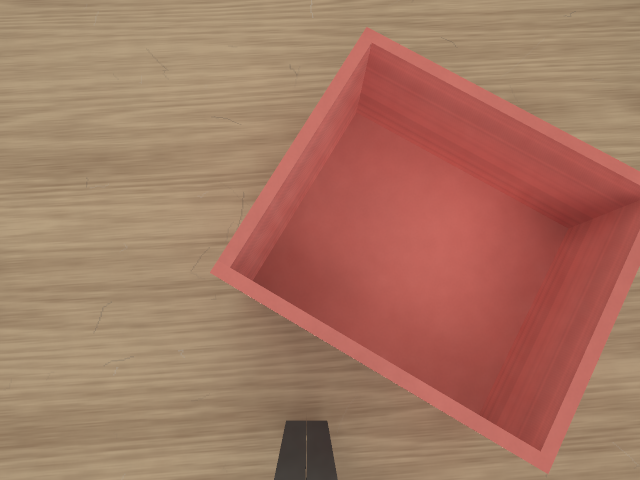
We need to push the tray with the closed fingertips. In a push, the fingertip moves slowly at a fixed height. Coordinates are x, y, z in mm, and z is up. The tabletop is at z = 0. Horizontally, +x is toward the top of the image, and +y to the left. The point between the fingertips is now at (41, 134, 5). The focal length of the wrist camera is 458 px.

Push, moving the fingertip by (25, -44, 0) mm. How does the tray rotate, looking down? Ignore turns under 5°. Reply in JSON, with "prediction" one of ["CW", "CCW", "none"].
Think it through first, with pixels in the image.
The push goes from (306, 432) to (428, 359).
In the image, it goes mostly right.
The center of mass is at (422, 248). Projected to the push's height, it's at (414, 255).
The push's line passes below the center of mass.
Pushing right, below the center of mass, turns it counterclockwise.
Answer: {"prediction": "CCW"}
